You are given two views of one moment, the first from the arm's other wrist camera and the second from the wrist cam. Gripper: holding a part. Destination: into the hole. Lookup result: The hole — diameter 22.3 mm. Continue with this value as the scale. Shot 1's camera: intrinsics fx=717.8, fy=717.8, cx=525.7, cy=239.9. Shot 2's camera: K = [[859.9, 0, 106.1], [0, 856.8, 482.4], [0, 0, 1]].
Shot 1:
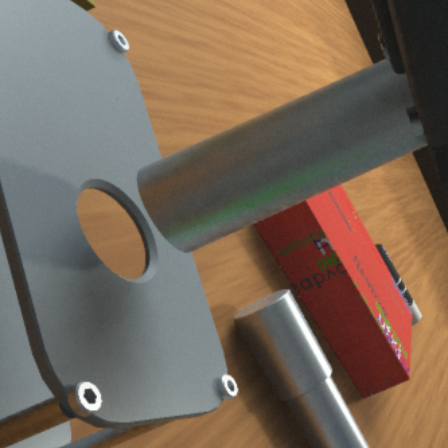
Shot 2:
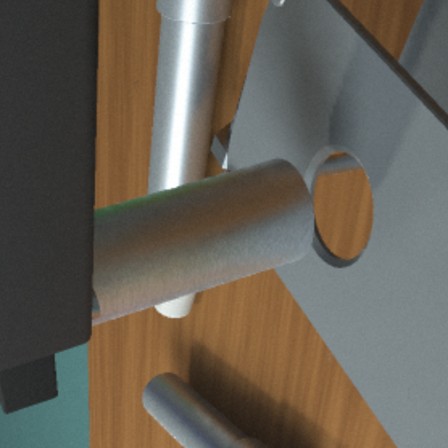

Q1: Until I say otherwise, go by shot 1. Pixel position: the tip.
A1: [167, 210]
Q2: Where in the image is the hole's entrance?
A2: [119, 230]
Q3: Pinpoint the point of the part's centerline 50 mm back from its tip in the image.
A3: [375, 116]
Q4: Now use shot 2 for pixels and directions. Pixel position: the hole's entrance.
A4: [335, 207]
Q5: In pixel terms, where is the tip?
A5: [284, 210]
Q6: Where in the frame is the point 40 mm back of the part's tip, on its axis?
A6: [109, 263]
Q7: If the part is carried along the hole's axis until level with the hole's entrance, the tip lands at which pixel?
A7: [336, 200]
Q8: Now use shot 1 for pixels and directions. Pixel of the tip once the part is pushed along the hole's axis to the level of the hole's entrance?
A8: [116, 232]
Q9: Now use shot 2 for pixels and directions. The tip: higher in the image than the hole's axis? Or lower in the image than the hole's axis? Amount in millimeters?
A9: Higher, 1.4 mm
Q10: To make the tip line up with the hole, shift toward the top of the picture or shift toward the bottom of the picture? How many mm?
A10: Down, 1.4 mm
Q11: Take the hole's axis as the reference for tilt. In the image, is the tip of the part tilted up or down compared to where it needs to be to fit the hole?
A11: up
